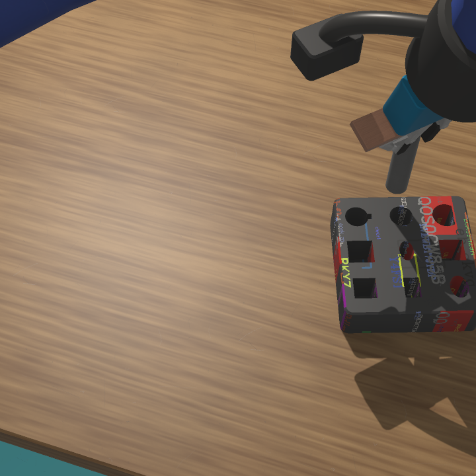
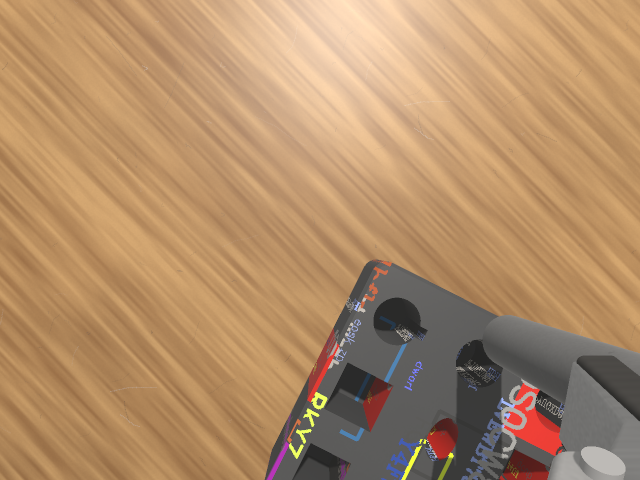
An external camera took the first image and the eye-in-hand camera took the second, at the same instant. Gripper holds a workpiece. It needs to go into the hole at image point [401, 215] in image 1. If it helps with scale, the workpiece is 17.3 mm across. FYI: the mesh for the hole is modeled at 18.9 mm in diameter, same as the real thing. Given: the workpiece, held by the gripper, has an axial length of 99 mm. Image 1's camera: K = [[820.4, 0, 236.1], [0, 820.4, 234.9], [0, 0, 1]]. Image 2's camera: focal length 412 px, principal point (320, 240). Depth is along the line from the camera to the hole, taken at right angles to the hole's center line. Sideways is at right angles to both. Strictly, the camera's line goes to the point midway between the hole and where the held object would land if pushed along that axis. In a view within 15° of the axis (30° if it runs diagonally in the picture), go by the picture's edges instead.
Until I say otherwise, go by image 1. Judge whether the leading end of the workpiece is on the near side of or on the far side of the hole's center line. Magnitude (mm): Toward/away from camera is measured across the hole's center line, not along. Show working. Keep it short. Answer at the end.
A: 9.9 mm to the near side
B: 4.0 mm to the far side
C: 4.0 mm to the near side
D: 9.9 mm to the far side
Image 1: tip at (395, 187), hole at (401, 215)
Image 2: tip at (505, 339), hole at (479, 363)
Let g be the gap along the axis, d the offset away from image 1's camera, and s the offset to the right in image 1
s ≈ -10.4 mm
In image 1 it looks 21.2 mm out along the axis: 0.58 g + 0.81 d + 0.01 s = 21.2
In image 2 it looks -11.7 mm across the axis (down is positive): -0.98 d + 0.19 s = -11.7
Solving: g = 22.9 mm, d = 9.9 mm
Final answer: D
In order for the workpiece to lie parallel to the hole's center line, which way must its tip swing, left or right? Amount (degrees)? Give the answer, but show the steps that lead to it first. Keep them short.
Tip at (395, 187)
30 mm back along its center line: (401, 163)
If it were straight, that would be at (402, 164)
The difference has a component of 0.6 px left
At about 1.31 px/mm, that's 0.6 / 1.31 = 0.5 mm
Its rear end leans asin(0.5 / 30) = 1° that way, so its tip points right
Final answer: 1° left
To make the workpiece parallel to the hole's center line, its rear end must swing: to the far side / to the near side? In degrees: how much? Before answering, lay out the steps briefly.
If it were straight, the workpiece would be seen about 38° from end-on
It's seen about 38° from end-on
Its rear end leans 38 - 38 = 0°
Final answer: 0°
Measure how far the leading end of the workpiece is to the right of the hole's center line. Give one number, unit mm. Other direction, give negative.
-10.4
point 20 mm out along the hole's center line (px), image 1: (405, 201)
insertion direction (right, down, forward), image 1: [0.00, 0.54, 0.84]
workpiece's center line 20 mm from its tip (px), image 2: (536, 353)
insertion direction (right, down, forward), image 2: [0.00, 0.02, 1.00]
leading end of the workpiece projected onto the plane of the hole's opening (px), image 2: (479, 327)
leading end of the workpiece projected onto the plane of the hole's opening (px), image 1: (391, 203)
